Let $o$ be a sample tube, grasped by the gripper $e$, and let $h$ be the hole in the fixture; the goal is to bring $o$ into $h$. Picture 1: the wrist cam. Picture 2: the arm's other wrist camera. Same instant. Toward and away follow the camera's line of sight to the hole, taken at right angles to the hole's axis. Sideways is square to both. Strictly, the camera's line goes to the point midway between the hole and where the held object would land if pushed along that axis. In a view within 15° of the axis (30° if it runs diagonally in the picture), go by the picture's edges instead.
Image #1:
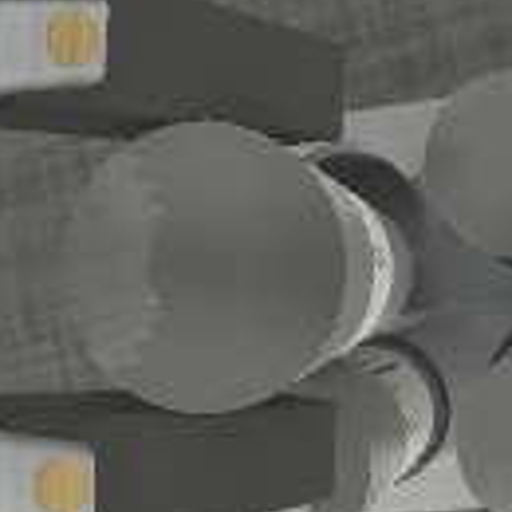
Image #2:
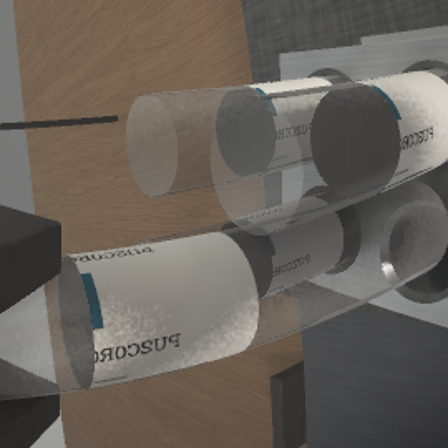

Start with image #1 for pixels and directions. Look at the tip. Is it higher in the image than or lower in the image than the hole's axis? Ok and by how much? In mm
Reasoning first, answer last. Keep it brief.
Tip at (344, 270), hole at (349, 217)
Gap along the axis ≈ 7.4 mm
Pushed straight in, it lands at (353, 270)
Its miss has a component of 53.0 px down in the image
Scale that way ≈ 5.4 px/mm
Offset = 53.0 / 5.4 = 9.8 mm
So: Lower, 9.8 mm
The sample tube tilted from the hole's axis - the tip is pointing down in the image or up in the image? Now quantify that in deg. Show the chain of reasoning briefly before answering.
Tip at (344, 270)
50 mm back along its center line: (306, 269)
If it were straight, that would be at (265, 272)
The difference has a component of 2.4 px up in the image
At about 7.29 px/mm, that's 2.4 / 7.29 = 0.3 mm
Its rear end leans asin(0.3 / 50) = 0° that way
So: 0°
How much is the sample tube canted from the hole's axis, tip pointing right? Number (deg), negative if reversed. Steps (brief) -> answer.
Tip at (344, 270)
50 mm back along its center line: (306, 269)
If it were straight, that would be at (265, 272)
The difference has a component of 39.9 px right
At about 7.02 px/mm, that's 39.9 / 7.02 = 5.7 mm
Its rear end leans asin(5.7 / 50) = 7° that way, so its tip points left
So: -7
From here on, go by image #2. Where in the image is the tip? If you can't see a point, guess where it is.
(413, 226)
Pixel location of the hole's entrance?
(421, 253)
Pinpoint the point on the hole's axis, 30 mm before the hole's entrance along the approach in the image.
(354, 293)
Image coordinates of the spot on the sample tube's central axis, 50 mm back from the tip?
(253, 284)
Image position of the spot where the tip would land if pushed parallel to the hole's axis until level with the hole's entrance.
(427, 218)
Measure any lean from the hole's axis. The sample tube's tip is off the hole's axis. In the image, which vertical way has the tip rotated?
Down
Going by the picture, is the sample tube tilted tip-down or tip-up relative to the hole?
tip-down
